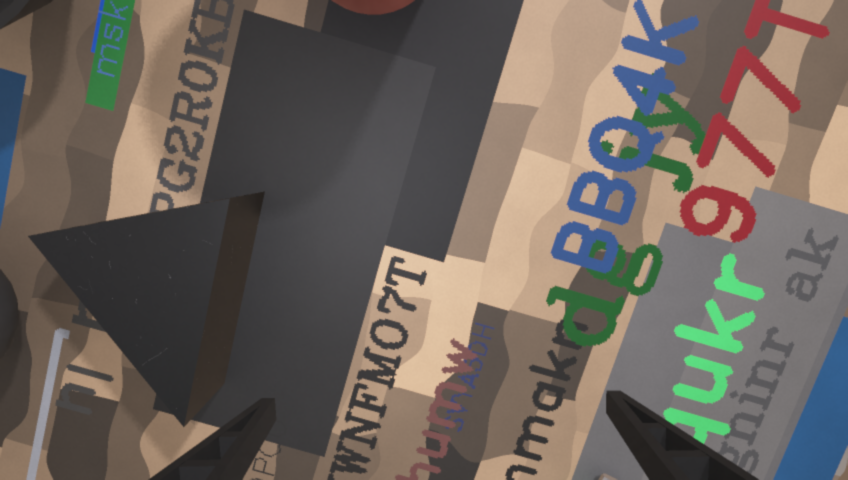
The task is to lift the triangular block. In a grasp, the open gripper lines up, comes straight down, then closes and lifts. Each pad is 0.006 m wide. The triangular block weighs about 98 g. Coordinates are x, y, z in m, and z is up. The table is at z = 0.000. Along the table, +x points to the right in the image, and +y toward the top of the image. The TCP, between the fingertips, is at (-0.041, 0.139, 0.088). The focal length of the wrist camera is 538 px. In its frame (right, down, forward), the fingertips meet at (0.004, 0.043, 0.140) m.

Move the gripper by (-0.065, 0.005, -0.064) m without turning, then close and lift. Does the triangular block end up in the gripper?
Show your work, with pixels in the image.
Open fingertips: (152, 316) and (378, 311)
Their height above the table: 0.025 m
Way in: a finger hits the triangular block at (133, 336).
Answer: No
